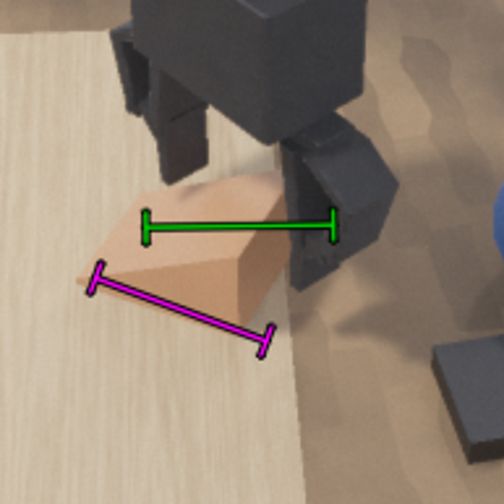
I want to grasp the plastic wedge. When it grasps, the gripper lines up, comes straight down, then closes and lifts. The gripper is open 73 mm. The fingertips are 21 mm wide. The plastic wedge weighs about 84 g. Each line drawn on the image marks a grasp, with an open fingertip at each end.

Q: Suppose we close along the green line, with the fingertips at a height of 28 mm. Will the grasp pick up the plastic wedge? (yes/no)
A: no
